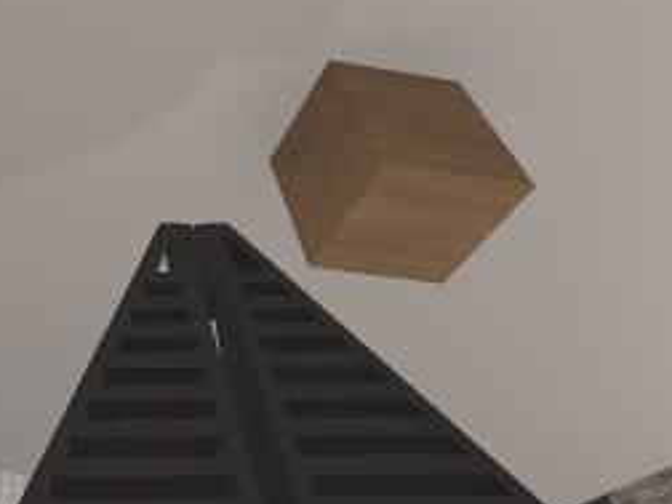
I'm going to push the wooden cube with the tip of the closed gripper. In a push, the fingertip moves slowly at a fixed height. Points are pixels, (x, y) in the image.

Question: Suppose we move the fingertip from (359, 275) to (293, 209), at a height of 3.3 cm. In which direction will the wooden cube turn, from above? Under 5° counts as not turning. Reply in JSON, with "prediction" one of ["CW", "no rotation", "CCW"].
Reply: {"prediction": "CW"}
